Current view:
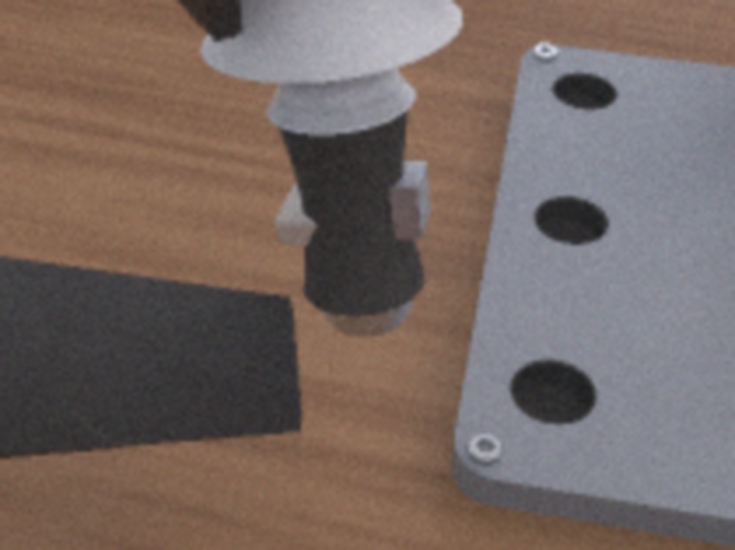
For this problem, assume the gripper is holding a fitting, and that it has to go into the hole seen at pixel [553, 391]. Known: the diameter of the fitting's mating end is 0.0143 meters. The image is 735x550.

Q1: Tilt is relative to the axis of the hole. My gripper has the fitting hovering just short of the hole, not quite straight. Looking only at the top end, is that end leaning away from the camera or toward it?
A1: Away from the camera.
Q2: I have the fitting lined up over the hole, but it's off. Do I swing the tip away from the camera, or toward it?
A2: Away from the camera.
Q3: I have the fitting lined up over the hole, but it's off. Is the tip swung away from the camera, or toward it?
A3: Toward the camera.
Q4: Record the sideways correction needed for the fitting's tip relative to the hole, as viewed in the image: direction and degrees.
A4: Left, 9°
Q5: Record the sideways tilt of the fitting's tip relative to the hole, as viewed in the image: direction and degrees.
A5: Right, 9°
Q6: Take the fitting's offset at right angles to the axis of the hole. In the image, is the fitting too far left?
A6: Yes
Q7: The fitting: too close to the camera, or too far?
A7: Too close
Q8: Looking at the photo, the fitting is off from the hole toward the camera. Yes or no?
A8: Yes
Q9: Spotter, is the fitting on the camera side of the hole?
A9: Yes
